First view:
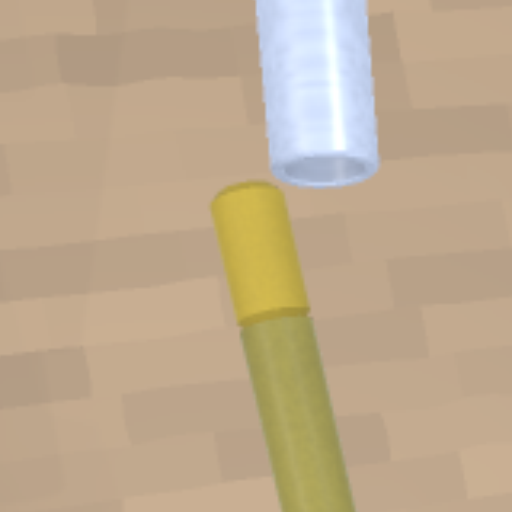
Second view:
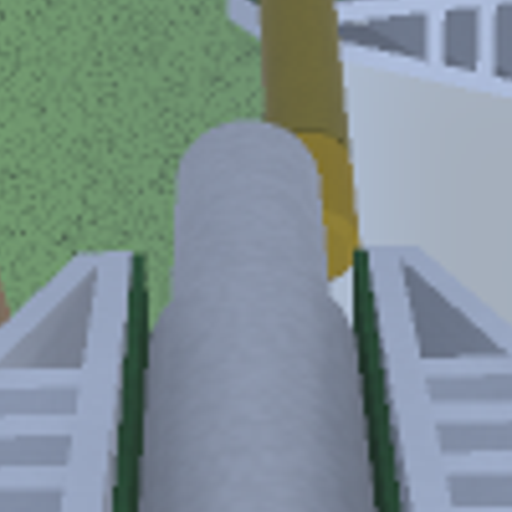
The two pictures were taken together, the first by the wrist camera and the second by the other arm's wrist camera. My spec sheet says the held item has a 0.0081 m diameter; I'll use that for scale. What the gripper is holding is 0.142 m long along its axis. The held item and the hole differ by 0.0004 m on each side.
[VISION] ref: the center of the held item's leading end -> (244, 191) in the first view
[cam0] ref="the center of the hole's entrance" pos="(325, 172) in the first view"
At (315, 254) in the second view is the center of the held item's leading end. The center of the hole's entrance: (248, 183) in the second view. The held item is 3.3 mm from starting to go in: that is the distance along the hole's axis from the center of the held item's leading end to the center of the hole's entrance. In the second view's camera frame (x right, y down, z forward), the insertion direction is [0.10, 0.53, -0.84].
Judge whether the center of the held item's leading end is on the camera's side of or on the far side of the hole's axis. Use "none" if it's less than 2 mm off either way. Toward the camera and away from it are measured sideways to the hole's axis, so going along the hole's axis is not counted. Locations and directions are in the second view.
Far side

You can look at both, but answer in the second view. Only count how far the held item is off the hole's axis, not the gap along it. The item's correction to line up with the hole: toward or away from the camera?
Toward

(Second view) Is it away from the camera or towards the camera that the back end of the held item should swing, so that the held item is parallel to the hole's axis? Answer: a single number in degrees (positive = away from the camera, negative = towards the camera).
8

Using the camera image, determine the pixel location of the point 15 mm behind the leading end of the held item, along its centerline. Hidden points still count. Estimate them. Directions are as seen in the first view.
(277, 333)

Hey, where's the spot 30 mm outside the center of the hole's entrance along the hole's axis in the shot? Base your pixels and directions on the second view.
(244, 44)

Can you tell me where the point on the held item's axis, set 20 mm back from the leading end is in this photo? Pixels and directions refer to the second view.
(306, 129)

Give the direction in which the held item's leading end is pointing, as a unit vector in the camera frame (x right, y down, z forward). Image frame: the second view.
[0.09, 0.65, -0.76]

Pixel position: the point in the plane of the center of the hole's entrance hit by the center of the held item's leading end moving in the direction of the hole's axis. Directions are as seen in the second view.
(316, 272)

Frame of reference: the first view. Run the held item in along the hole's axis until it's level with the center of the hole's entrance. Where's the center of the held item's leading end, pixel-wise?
(241, 158)
